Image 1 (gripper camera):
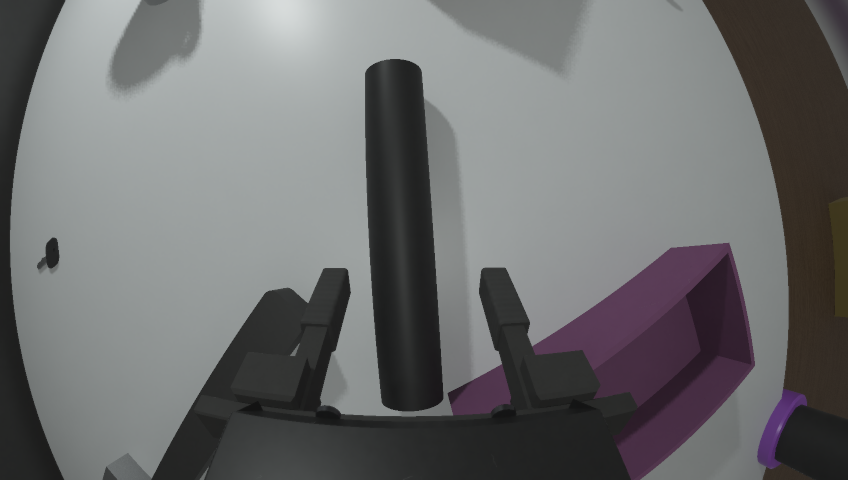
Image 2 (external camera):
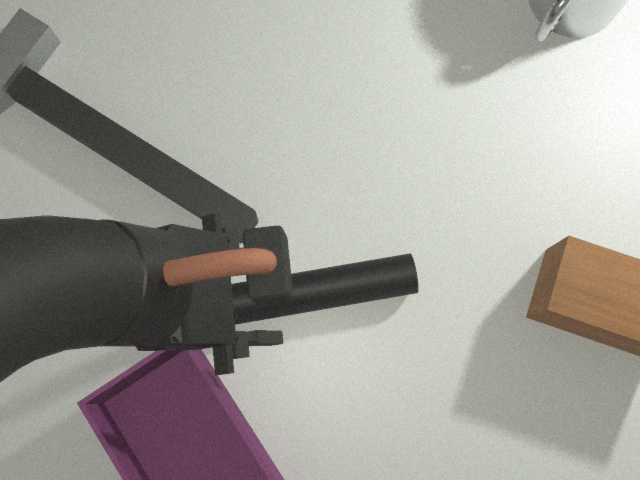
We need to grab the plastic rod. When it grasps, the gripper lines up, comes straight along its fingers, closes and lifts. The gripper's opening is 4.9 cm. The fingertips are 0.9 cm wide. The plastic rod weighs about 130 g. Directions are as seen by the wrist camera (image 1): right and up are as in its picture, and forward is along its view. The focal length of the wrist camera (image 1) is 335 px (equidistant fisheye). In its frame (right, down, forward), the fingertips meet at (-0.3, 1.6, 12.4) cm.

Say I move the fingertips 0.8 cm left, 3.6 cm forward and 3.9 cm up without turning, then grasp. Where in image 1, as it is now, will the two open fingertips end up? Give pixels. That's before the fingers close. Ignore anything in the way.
(351, 192) and (451, 191)

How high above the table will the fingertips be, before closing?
2.2 cm

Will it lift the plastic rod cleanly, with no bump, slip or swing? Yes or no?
Yes
